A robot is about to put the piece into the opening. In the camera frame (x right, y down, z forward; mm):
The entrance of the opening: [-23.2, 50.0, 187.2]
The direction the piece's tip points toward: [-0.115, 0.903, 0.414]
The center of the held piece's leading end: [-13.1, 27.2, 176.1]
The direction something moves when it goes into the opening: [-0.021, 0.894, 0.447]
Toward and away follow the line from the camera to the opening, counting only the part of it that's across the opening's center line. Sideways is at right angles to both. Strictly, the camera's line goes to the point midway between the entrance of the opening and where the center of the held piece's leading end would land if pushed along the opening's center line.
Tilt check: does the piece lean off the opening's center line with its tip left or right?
Left
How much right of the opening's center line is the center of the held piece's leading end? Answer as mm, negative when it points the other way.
+9.6
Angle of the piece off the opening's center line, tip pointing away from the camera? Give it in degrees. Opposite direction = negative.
-1
